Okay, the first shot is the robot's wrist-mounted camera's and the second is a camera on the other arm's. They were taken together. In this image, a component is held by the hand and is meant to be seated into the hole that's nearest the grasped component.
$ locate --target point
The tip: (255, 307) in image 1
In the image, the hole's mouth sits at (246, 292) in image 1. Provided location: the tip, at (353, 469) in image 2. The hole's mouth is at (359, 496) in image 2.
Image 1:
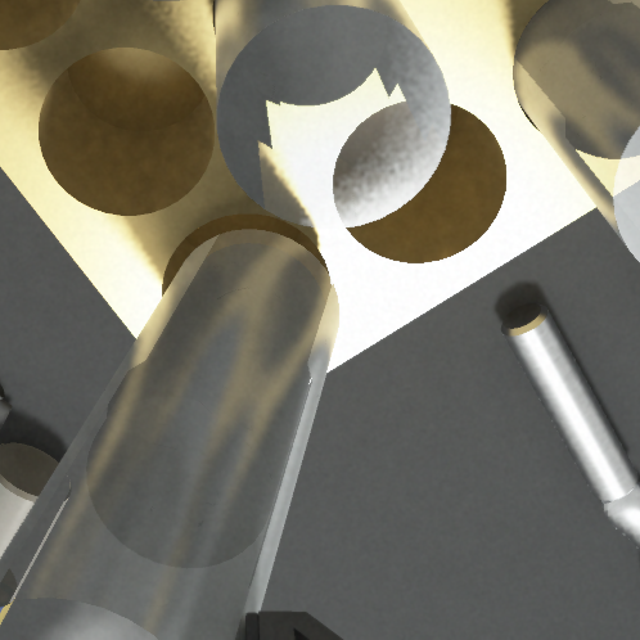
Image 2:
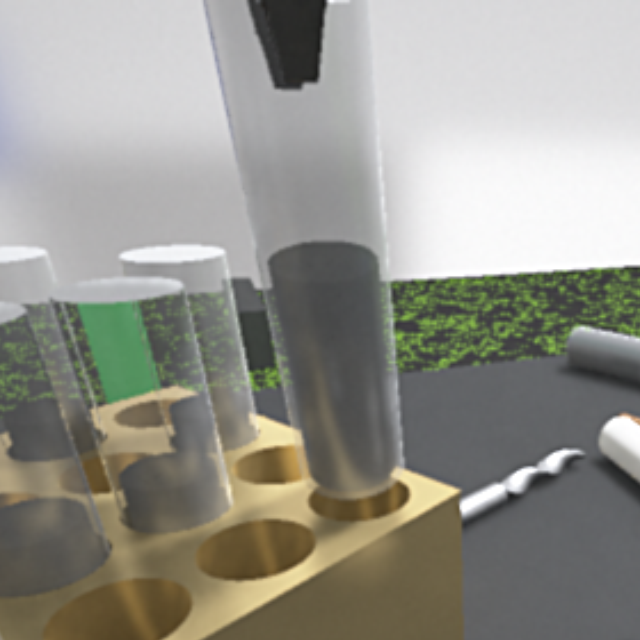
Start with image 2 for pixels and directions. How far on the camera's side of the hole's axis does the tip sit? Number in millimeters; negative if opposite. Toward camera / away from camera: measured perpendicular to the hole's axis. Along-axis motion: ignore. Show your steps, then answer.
Image 2: tip at (353, 469), hole at (359, 496)
Image 1: tip at (255, 307), hole at (246, 292)
Let g be the gap along the axis, d the offset away from image 2's camera, and s the offset to the right in image 2
s ≈ -1.0 mm
In image 2 it looks 7.7 mm out along the axis: 0.89 g + 0.46 d = 7.7
In image 1 it looks 1.4 mm across the axis (right is positive): 0.99 d - 0.16 s = 1.4
Solving: g = 8.0 mm, d = 1.3 mm
Final answer: -1.3

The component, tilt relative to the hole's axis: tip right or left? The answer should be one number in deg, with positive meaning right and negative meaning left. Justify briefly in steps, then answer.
Tip at (353, 469)
50 mm back along its center line: (329, 300)
If it were straight, that would be at (332, 287)
The difference has a component of 4.0 px left
At about 4.23 px/mm, that's 4.0 / 4.23 = 0.9 mm
Its back end leans asin(0.9 / 50) = 1° that way, so its tip points right
Final answer: 1

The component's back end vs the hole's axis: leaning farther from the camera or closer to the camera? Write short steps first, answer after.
If it were straight, the component would be seen about 65° from end-on
It's seen about 53° from end-on
Its back end leans 65 - 53 = 12° closer to the camera, so its tip points farther from the camera
Final answer: closer

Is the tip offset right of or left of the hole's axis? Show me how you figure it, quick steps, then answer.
Tip at (353, 469), hole at (359, 496)
Gap along the axis ≈ 8.1 mm
Pushed straight in, it lands at (356, 494)
Its miss has a component of 3.5 px left
Scale that way ≈ 3.47 px/mm
Offset = 3.5 / 3.47 = 1.0 mm
Final answer: left

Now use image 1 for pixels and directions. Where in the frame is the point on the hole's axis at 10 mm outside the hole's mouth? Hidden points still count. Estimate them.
(248, 317)

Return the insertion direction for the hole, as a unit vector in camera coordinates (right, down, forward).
[0.00, -0.31, 0.95]

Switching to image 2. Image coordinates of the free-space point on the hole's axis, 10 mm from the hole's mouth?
(356, 465)

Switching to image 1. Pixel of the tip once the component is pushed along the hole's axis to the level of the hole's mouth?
(254, 288)

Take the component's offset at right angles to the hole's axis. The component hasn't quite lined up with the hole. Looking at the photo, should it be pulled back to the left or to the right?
It should be pulled back to the left.

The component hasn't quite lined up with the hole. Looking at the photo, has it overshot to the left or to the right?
It has overshot to the right.
